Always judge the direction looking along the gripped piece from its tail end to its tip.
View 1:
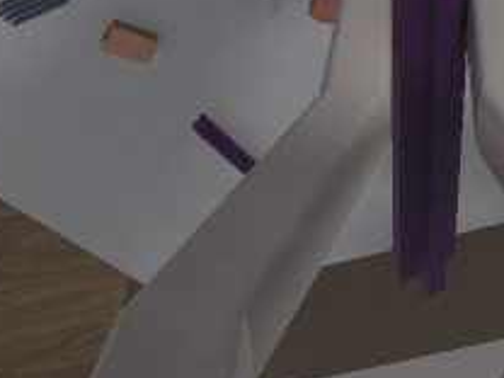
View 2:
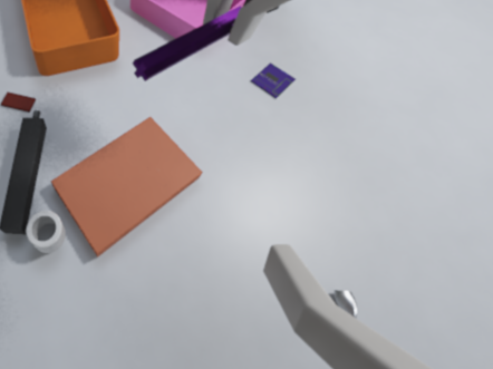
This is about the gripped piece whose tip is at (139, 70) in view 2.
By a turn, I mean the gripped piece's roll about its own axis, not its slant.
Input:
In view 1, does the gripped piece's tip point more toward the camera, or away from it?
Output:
Away
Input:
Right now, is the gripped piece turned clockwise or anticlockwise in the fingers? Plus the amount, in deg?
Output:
Anticlockwise, 23°
